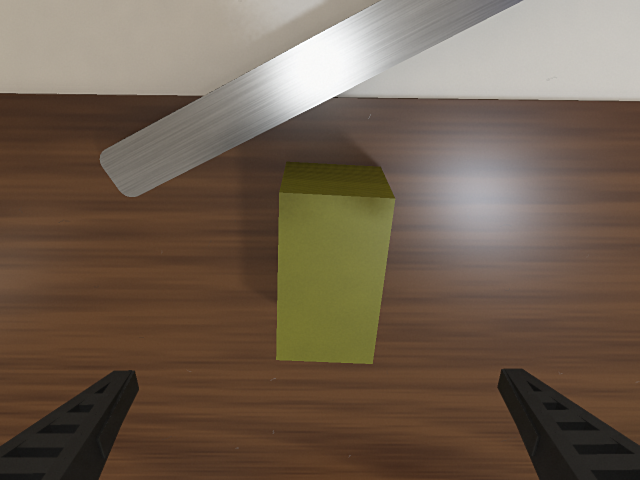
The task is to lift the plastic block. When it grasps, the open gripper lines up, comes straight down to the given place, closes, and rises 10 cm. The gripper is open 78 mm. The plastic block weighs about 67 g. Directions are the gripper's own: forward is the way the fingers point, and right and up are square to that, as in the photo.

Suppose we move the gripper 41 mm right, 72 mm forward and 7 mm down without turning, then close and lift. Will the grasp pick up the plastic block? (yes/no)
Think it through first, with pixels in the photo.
Open fingertips: [324, 253] and [534, 252]
Their height above the table: 13 mm
Way in: a finger hits the plastic block at [324, 275].
Answer: no
